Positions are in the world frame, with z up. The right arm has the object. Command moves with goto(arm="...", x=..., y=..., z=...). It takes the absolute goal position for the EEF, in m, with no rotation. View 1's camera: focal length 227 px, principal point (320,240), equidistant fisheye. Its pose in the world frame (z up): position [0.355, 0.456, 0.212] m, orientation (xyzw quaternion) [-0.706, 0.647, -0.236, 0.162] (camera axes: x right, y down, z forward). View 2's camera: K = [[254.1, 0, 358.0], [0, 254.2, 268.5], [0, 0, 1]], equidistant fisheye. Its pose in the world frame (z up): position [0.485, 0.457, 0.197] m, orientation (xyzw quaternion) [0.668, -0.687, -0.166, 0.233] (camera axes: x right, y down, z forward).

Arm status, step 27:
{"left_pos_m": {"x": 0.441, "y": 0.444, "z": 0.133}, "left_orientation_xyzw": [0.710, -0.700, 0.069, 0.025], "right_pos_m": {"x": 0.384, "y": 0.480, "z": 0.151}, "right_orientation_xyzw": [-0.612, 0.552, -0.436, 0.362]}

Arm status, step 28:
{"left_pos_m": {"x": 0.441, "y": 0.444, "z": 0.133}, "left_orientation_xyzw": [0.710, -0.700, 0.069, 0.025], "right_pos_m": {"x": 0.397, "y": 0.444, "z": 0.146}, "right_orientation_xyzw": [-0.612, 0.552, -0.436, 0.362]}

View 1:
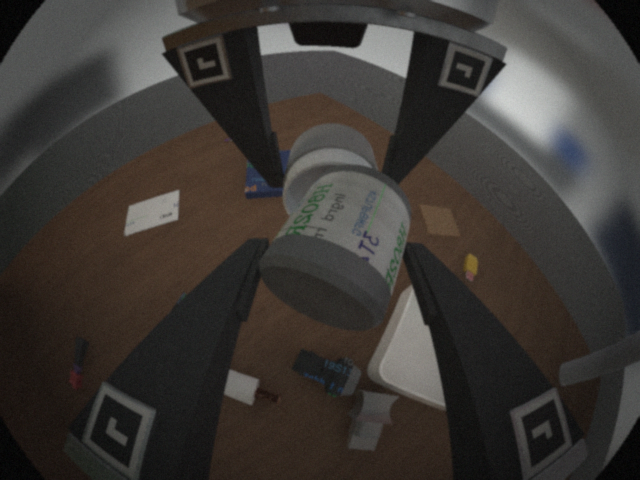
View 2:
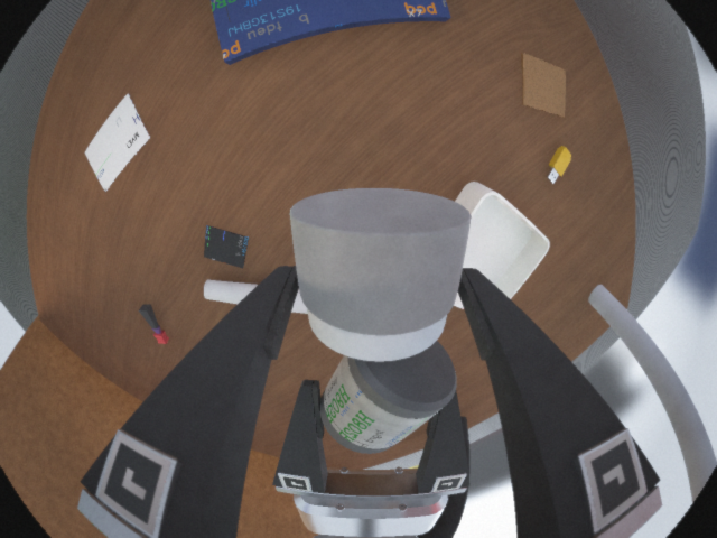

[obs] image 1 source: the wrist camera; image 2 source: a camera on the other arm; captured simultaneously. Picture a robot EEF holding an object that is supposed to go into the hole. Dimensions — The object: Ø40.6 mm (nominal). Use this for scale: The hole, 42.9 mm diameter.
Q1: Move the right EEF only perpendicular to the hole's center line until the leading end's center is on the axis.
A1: goto(arm="right", x=0.396, y=0.454, z=0.134)

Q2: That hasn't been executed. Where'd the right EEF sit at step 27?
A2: {"x": 0.384, "y": 0.480, "z": 0.151}

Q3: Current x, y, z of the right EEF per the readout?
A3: {"x": 0.397, "y": 0.444, "z": 0.146}

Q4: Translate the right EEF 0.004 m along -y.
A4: goto(arm="right", x=0.397, y=0.440, z=0.146)
